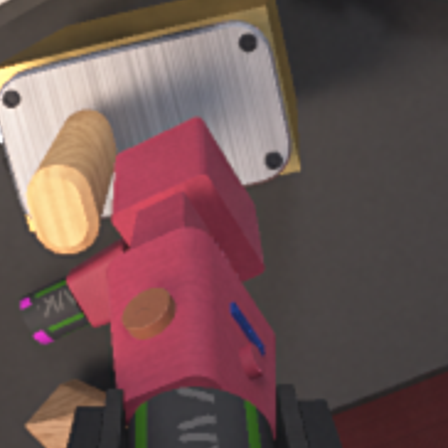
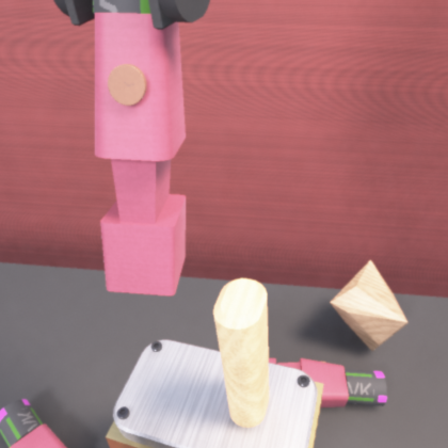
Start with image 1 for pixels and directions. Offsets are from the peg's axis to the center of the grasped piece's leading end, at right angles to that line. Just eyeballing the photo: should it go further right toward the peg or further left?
It should go further left.
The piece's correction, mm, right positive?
-21 mm
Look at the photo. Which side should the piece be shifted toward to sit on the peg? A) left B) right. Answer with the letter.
A
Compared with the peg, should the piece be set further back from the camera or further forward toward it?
Further back
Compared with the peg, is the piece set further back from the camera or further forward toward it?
Further forward
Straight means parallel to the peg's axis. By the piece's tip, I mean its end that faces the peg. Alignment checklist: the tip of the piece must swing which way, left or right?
right
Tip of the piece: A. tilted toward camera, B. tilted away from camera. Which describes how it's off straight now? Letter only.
A
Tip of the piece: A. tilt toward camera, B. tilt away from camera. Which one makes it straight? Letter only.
B
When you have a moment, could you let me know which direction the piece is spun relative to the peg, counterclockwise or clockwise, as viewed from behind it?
Counterclockwise
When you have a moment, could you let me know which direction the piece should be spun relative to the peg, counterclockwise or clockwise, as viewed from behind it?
Clockwise
